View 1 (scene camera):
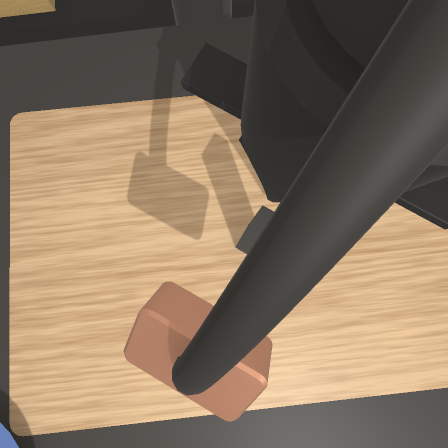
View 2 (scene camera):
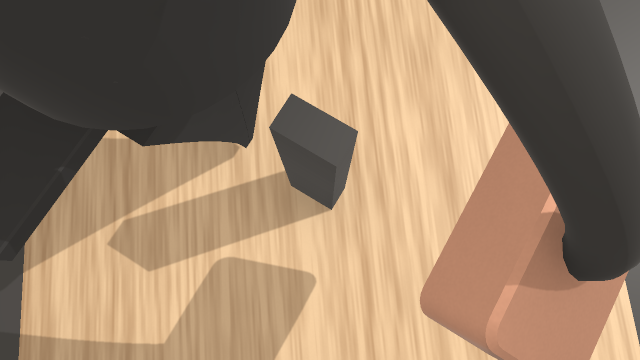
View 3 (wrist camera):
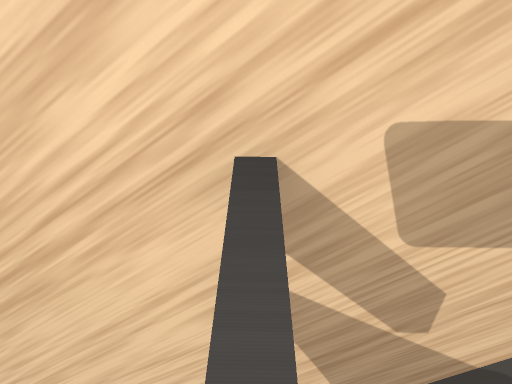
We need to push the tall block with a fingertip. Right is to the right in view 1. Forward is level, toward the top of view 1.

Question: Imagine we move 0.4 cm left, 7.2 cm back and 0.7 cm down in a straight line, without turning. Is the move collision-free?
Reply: No.
